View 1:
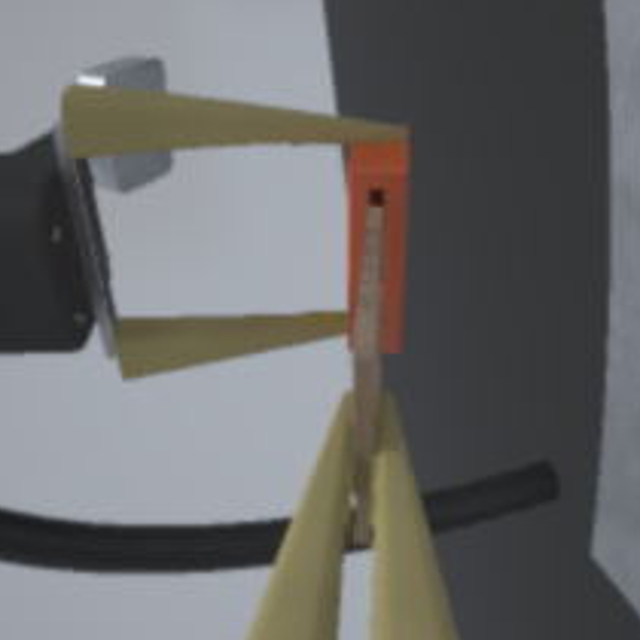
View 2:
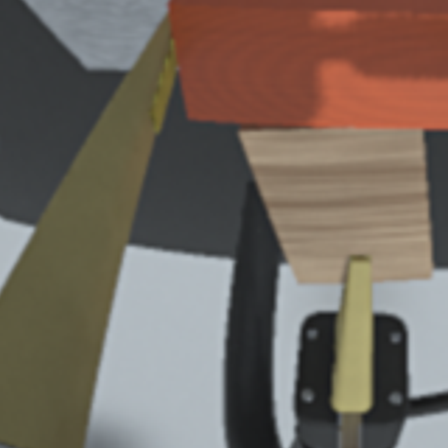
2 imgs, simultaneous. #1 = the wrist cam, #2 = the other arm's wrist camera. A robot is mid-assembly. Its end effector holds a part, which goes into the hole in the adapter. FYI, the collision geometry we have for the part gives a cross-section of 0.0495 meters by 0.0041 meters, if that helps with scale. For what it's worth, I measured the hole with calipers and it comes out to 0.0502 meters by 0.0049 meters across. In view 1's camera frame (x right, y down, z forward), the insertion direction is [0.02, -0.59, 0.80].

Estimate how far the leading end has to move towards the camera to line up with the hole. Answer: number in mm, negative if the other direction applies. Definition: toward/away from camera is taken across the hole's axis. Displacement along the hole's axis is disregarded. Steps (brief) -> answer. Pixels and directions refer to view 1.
View 1: leading end at (375, 281), hole at (376, 260)
View 2: leading end at (328, 123), hole at (341, 104)
Let g be the gap along the axis, d the offset away from view 1's camera, and s the offset to the right in view 1
s ≈ 0.2 mm
In view 1 it looks 6.5 mm out along the axis: 0.52 g + 0.85 d = 6.5
In view 2 it looks 5.0 mm out along the axis: 0.71 g + 0.01 d - 0.71 s = 5.0
Solving: g = 7.2 mm, d = 3.2 mm
=> 3.2

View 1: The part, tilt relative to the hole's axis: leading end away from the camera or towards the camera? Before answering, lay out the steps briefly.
If it were straight, the part would be seen about 33° from end-on
It's seen about 25° from end-on
Its back end leans 33 - 25 = 8° towards the camera, so its leading end points away from the camera
=> Away

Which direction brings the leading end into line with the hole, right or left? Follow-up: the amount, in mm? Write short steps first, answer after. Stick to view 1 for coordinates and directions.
Leading end at (375, 281), hole at (376, 260)
Gap along the axis ≈ 7.2 mm
Pushed straight in, it lands at (376, 269)
Its miss has a component of 0.5 px right
Scale that way ≈ 3.13 px/mm
Offset = 0.5 / 3.13 = 0.2 mm
=> Left, 0.2 mm

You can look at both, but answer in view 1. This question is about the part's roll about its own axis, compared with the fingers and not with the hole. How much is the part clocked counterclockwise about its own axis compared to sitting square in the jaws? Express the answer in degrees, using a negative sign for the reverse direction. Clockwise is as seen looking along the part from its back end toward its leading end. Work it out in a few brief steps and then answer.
Across its leading end, its midline runs from (368, 281) to (382, 281)
Square in the fingers, that would run from (368, 281) to (382, 281)
So it's rolled about 0°
=> 0
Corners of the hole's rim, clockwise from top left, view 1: (369, 189), (385, 189), (382, 324), (367, 323)
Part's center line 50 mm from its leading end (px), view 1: (369, 366)
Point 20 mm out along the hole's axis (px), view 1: (373, 296)
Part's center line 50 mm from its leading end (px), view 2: (352, 225)
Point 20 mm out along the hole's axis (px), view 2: (340, 154)
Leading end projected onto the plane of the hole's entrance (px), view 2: (328, 104)
